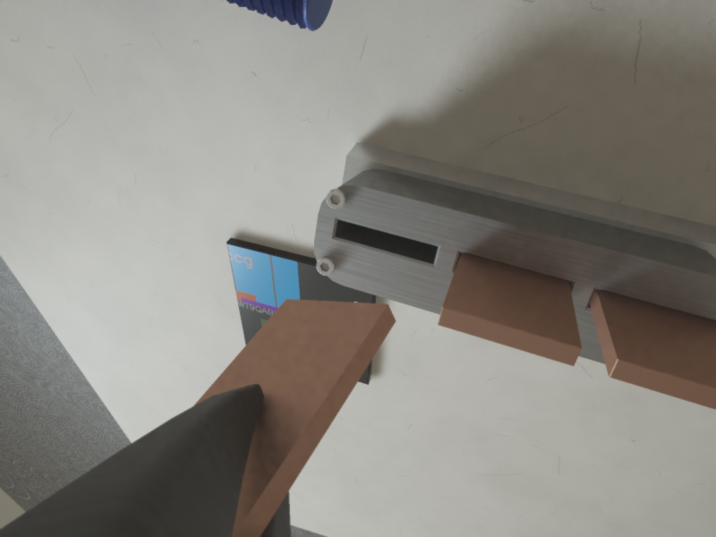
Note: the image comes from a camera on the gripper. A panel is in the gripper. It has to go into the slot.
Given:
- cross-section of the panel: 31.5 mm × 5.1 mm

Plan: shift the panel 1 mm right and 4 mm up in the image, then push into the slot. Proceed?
No. Swing the panel's tail end 12 deg right and 20 deg up in the image, pivoting on its tip. Twist it 27 deg clockwise, as seen from its tail end. Then make that move, and push it straight in.
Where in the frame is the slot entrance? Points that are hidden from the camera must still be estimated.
(384, 242)
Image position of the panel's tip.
(337, 308)
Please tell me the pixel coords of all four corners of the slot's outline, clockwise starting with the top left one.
(336, 219), (437, 247), (433, 265), (334, 237)
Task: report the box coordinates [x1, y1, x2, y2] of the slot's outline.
[334, 219, 437, 265]
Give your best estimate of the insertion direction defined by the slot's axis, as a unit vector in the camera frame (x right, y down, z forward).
[0.30, -0.36, 0.88]
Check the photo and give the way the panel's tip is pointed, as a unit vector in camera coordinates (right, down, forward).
[0.48, -0.62, 0.62]
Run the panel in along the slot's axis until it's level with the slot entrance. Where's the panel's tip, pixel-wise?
(381, 252)
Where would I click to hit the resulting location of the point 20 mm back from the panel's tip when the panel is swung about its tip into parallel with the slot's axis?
(304, 350)
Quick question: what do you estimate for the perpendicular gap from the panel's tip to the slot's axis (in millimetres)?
4
